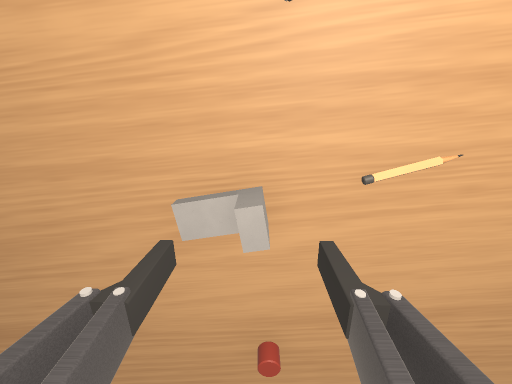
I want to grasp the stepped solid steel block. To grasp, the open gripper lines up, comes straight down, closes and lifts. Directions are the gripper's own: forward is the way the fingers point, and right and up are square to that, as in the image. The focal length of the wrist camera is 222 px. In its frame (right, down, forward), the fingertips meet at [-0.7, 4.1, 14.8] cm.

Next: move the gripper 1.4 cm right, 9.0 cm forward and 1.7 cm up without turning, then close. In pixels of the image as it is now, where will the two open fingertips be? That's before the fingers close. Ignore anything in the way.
[217, 189] and [311, 189]

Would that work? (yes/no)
yes

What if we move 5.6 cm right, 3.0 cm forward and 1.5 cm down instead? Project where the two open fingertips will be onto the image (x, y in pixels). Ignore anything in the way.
[258, 247] and [377, 248]

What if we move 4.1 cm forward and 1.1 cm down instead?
[193, 236] and [305, 237]

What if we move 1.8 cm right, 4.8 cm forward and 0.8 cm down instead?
[216, 229] and [324, 229]

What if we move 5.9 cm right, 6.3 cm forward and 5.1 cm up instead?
[261, 160] and [373, 160]
